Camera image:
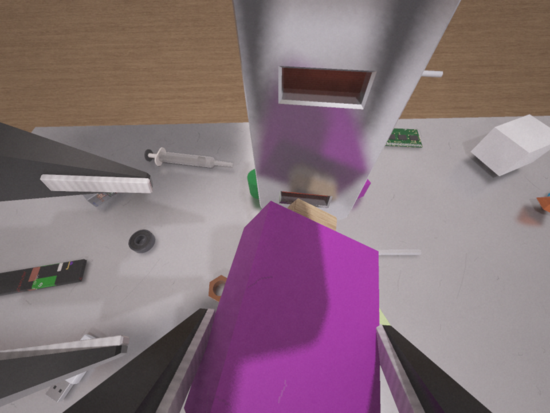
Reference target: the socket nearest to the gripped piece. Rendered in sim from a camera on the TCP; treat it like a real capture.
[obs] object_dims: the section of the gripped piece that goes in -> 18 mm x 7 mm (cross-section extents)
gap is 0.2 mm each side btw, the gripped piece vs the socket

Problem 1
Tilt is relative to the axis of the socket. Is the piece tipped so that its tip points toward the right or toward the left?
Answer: Its tip points toward the right.
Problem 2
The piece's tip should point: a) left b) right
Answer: a
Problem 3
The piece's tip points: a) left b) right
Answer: b
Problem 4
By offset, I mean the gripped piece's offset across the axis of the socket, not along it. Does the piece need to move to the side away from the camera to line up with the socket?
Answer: No
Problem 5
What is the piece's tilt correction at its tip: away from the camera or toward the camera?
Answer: The tip needs 2° toward the camera.
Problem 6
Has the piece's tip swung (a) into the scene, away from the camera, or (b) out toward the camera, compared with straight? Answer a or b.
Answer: a
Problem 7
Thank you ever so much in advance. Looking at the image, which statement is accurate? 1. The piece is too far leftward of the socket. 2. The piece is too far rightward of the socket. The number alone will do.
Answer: 2
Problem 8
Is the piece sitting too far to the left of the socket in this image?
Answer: No
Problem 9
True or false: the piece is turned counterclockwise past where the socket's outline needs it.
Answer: False
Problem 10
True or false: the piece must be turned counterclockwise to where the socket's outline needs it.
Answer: True
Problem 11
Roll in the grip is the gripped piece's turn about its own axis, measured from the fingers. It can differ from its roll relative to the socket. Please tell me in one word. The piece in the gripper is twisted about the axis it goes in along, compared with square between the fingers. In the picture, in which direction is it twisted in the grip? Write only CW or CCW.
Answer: CW
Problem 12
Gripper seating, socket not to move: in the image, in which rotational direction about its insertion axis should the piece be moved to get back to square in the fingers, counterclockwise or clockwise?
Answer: Counterclockwise
